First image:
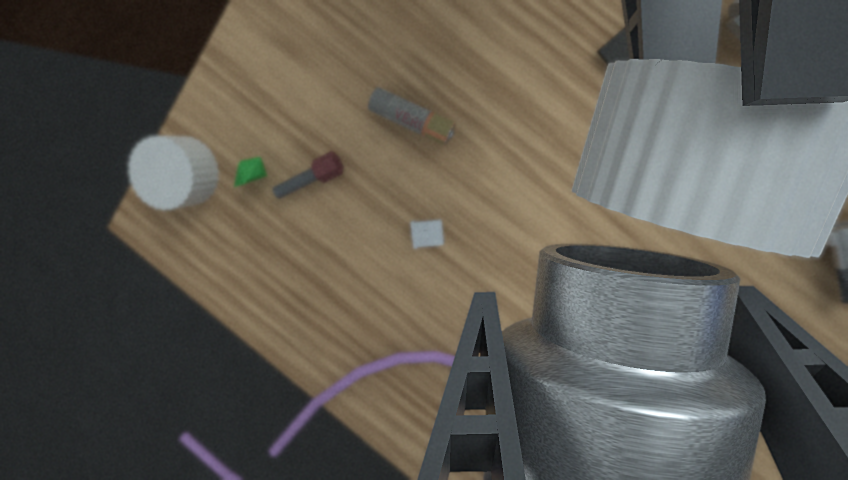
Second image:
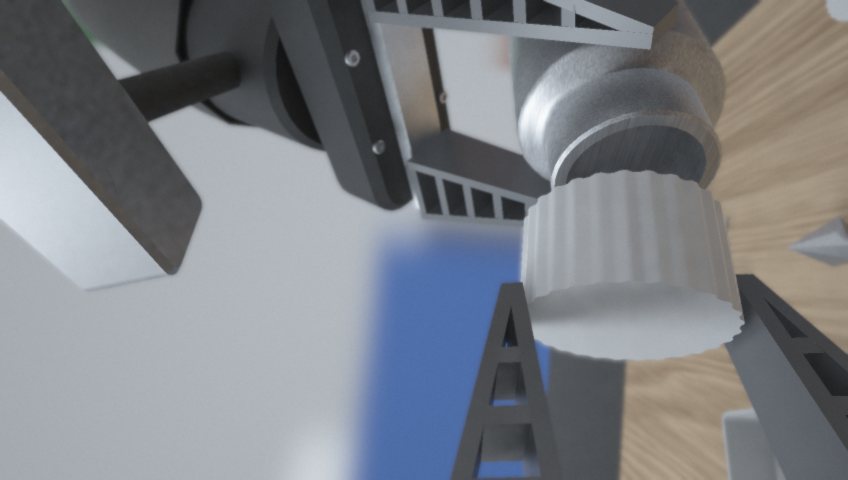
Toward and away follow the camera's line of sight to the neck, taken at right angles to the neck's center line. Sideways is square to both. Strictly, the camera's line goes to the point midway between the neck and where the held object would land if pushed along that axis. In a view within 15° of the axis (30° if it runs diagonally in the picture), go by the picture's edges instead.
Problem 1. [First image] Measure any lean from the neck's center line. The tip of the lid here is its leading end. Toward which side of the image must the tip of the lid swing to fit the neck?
Right
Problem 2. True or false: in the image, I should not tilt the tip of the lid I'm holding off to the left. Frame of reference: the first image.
True
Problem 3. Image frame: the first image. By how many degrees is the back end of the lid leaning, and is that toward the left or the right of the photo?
10°, toward the right.
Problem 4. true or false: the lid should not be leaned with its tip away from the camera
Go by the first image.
true
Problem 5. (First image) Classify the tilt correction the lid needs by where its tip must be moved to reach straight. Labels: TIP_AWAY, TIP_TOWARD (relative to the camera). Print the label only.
TIP_TOWARD
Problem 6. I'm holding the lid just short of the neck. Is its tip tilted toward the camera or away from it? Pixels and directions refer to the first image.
Away from the camera.
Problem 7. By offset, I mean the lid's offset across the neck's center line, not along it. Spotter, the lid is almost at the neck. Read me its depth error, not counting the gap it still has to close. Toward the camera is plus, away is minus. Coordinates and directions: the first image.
+1 mm
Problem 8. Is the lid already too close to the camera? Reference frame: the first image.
Yes
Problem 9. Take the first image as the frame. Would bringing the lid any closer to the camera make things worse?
Yes
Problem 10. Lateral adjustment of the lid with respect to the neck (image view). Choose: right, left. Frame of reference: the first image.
Left
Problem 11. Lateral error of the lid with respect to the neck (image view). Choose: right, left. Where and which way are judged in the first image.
Right
